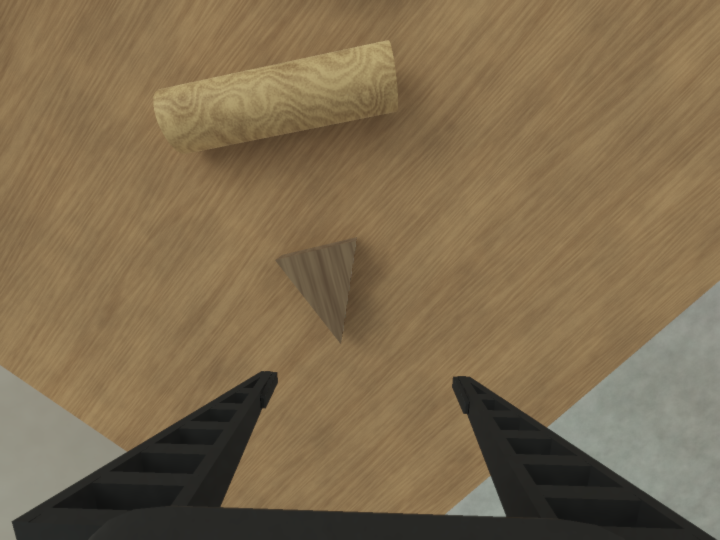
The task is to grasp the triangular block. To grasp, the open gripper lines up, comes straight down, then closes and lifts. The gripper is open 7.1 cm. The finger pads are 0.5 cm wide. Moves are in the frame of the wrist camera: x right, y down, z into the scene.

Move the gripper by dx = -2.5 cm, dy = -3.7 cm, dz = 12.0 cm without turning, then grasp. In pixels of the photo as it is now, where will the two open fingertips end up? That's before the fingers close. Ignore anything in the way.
(282, 278) and (376, 280)

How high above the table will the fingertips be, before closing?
0.7 cm

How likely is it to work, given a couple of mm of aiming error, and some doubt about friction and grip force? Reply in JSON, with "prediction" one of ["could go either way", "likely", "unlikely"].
{"prediction": "likely"}

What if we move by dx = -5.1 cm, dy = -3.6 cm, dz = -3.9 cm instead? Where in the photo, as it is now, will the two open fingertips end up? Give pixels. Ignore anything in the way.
(72, 297) and (312, 302)

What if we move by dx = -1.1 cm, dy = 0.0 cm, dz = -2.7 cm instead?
(224, 402) and (440, 408)
